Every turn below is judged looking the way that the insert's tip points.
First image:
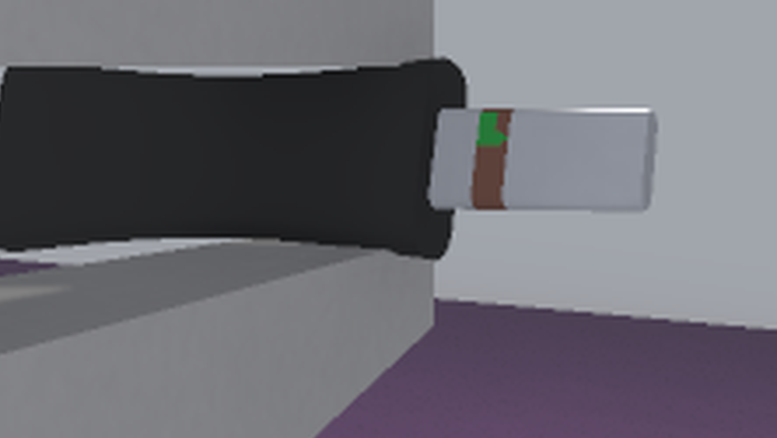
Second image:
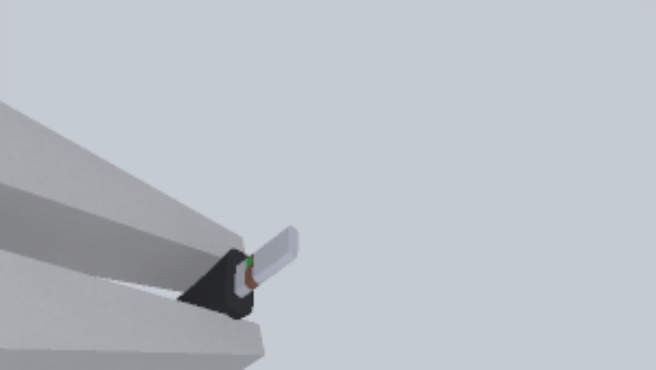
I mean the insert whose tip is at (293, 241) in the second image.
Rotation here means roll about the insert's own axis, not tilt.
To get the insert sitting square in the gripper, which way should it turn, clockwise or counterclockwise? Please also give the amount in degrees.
16° clockwise
